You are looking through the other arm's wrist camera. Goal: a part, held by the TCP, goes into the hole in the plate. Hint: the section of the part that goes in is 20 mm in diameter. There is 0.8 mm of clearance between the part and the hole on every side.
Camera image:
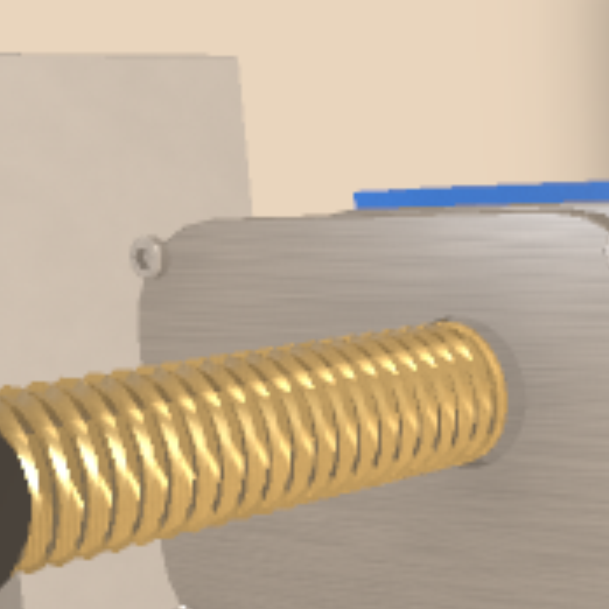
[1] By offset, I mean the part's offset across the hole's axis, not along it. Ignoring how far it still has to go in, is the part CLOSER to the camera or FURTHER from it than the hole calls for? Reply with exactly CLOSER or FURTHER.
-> CLOSER
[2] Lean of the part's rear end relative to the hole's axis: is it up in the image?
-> yes
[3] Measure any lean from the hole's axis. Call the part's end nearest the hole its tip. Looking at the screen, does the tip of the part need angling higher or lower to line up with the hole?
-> Higher
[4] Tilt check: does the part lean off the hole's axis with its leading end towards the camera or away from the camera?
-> towards
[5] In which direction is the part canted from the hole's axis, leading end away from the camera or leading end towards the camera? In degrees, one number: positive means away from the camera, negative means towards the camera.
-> -11
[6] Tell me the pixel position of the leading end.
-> (460, 391)
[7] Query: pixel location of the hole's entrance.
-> (461, 392)
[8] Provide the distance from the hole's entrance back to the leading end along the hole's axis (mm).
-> 3.2 mm
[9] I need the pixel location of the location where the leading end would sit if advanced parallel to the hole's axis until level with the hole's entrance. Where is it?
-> (474, 387)
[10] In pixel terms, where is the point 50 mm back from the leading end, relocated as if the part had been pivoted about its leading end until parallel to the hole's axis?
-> (187, 463)
